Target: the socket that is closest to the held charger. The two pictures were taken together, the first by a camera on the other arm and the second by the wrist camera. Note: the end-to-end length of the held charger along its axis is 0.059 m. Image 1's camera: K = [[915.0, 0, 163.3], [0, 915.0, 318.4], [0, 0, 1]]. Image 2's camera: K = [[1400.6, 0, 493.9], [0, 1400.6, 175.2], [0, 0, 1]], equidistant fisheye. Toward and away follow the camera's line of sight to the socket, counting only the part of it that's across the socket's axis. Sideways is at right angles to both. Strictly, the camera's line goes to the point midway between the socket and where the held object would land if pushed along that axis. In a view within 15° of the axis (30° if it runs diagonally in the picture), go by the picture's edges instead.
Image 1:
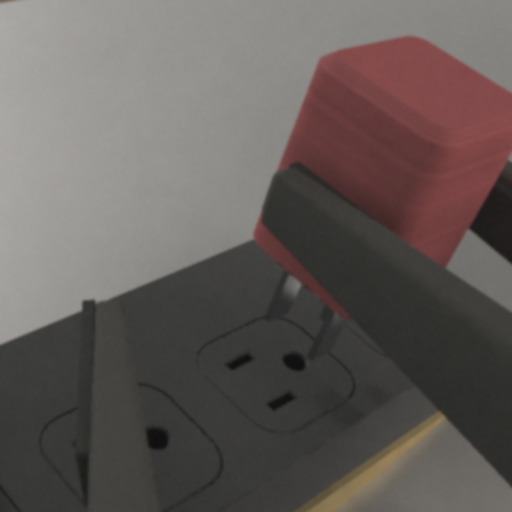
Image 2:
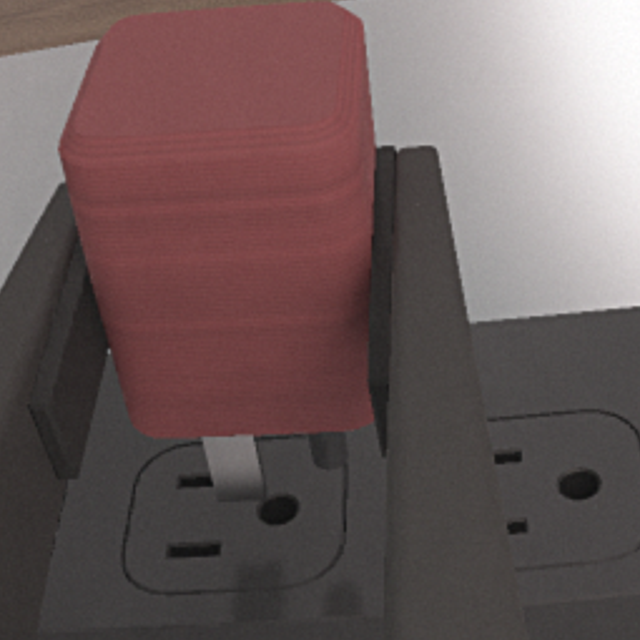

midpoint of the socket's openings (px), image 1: (277, 371)
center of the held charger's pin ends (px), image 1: (312, 328)
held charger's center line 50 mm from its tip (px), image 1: (408, 125)
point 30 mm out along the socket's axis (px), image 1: (322, 265)
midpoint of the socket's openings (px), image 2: (235, 511)
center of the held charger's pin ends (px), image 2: (286, 461)
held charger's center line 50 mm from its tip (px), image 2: (226, 138)
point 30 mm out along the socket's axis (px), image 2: (184, 345)
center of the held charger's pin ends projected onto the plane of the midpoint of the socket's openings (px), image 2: (297, 503)
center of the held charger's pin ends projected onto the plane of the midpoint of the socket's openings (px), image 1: (300, 354)
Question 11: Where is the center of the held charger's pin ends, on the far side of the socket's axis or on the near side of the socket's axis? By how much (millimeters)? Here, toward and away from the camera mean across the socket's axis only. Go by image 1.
far side, 7.9 mm
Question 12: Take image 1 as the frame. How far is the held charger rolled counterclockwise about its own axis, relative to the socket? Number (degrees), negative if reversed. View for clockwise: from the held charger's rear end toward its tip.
0
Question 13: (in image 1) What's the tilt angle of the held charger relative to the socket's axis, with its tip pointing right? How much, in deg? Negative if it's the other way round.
-1
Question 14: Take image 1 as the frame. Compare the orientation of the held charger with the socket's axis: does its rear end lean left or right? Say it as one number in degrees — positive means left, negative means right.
-1
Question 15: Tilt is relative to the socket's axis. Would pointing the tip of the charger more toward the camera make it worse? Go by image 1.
Yes
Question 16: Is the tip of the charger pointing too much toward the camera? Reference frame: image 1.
Yes
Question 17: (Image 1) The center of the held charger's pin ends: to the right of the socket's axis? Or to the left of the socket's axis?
right
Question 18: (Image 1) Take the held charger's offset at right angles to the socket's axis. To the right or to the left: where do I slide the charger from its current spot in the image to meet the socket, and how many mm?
To the left, 3.2 mm
